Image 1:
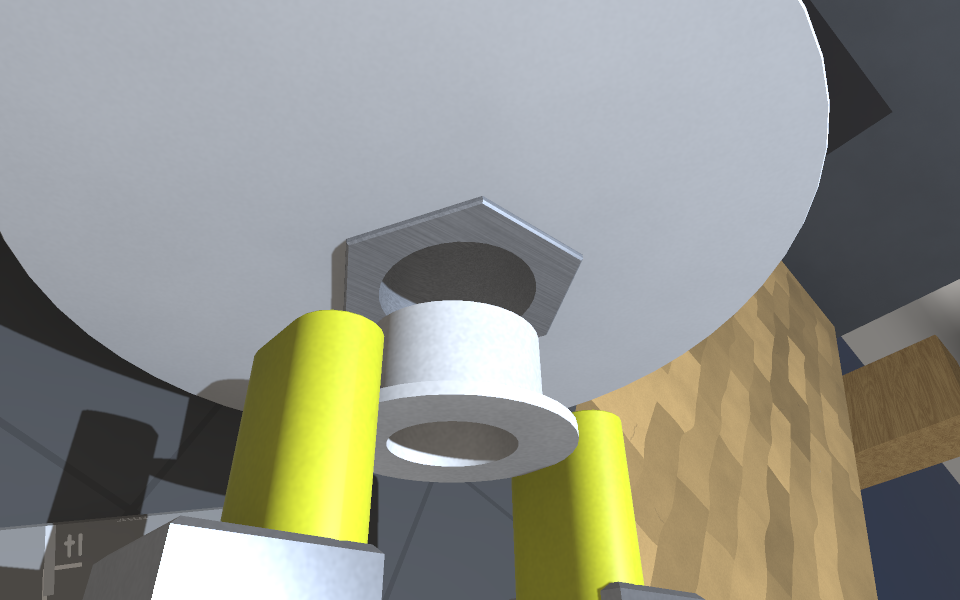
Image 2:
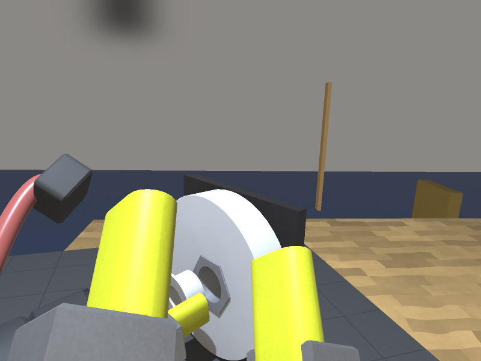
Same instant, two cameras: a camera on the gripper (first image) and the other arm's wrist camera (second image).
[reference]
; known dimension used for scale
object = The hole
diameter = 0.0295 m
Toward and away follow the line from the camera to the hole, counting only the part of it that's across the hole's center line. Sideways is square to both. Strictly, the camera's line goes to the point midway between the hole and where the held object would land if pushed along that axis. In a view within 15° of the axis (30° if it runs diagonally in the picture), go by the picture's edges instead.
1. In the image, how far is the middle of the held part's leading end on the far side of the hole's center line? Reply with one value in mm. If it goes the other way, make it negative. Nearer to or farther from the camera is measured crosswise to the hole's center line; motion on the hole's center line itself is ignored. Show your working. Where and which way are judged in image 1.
Image 1: leading end at (453, 345), hole at (458, 295)
Image 2: leading end at (193, 287), hole at (209, 284)
Let g be the gap along the axis, d the offset away from image 1's camera, and s the offset to the right in image 1
s ≈ -1.5 mm
In image 1 it looks 8.6 mm out along the axis: 0.79 g + 0.62 d = 8.6
In image 2 it looks -2.5 mm across the axis (down is positive): 1.0 d - 0.08 s = -2.5
Solving: g = 12.9 mm, d = -2.6 mm
=> -2.6
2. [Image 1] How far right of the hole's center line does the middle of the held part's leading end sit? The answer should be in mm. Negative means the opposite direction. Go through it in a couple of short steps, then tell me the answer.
Leading end at (453, 345), hole at (458, 295)
Gap along the axis ≈ 12.9 mm
Pushed straight in, it lands at (449, 287)
Its miss has a component of 7.9 px left
Scale that way ≈ 5.38 px/mm
Offset = 7.9 / 5.38 = 1.5 mm
=> -1.5
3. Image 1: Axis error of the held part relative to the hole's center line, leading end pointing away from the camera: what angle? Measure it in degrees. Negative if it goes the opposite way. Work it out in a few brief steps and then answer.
Leading end at (453, 345)
10 mm back along its center line: (453, 399)
If it were straight, that would be at (457, 397)
The difference has a component of 2.5 px farther from the camera
At about 2.98 px/mm, that's 2.5 / 2.98 = 0.8 mm
Its tail end leans asin(0.8 / 10) = 5° that way, so its leading end points closer to the camera
=> -5
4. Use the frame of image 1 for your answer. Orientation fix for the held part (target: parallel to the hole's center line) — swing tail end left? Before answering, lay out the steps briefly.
Leading end at (453, 345)
10 mm back along its center line: (453, 399)
If it were straight, that would be at (457, 397)
The difference has a component of 4.7 px left
At about 6.16 px/mm, that's 4.7 / 6.16 = 0.8 mm
Its tail end leans asin(0.8 / 10) = 5° that way, so its leading end points right
=> no
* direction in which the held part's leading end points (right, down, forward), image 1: [-0.01, -0.84, 0.54]
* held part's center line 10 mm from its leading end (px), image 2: (183, 293)
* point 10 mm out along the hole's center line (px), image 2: (199, 288)
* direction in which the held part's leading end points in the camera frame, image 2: [0.74, -0.26, 0.61]
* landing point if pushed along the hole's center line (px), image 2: (207, 281)
